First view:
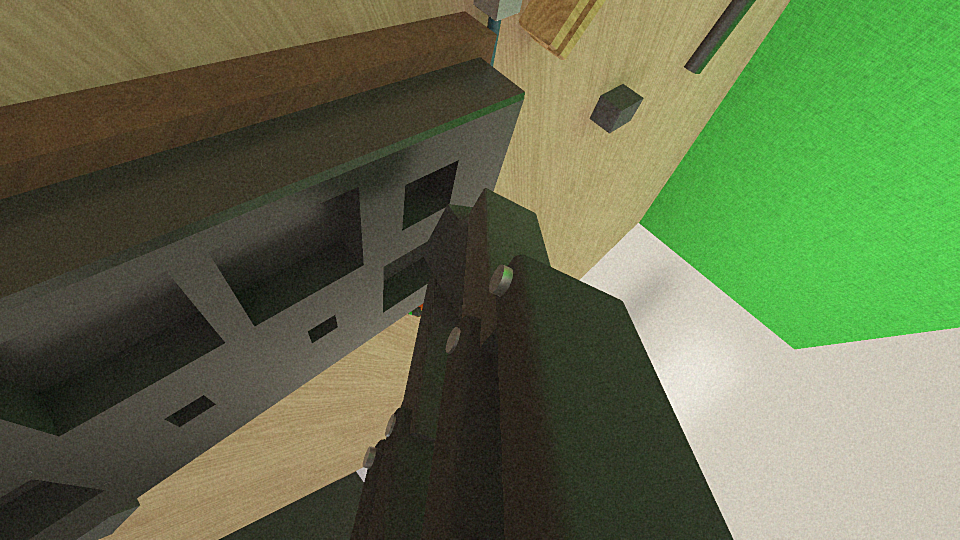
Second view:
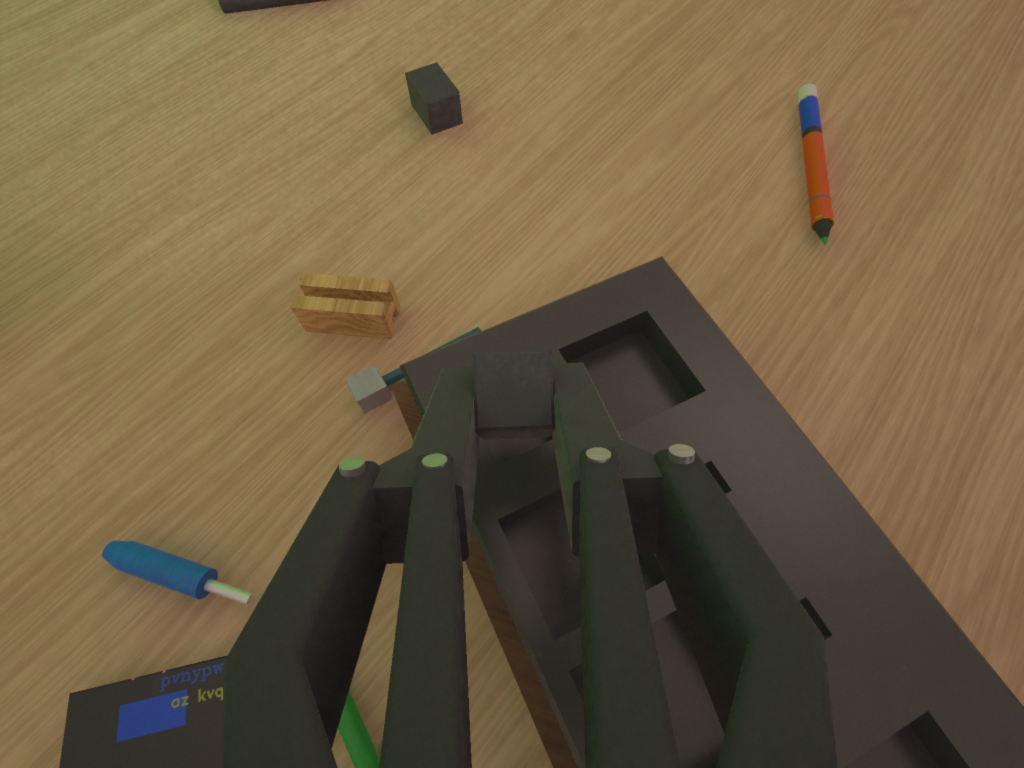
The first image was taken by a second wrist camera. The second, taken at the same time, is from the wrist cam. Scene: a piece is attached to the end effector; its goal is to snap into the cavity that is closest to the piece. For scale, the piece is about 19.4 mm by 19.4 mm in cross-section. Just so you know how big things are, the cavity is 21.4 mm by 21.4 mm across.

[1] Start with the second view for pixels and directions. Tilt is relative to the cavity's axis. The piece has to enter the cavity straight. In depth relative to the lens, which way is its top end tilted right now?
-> Toward the lens

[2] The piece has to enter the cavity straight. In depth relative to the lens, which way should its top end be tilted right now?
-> Away from the lens

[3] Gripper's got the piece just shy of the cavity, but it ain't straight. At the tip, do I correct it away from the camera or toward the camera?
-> Toward

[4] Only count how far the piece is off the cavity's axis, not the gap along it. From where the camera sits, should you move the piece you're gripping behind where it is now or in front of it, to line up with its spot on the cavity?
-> Behind

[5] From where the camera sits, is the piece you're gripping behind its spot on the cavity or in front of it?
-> In front

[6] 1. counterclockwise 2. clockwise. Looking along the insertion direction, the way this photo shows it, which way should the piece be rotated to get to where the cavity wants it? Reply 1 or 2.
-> 1

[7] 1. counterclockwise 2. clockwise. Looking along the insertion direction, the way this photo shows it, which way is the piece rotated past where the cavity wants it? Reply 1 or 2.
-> 2

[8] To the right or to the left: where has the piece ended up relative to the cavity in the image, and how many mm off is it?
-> To the right, 1 mm
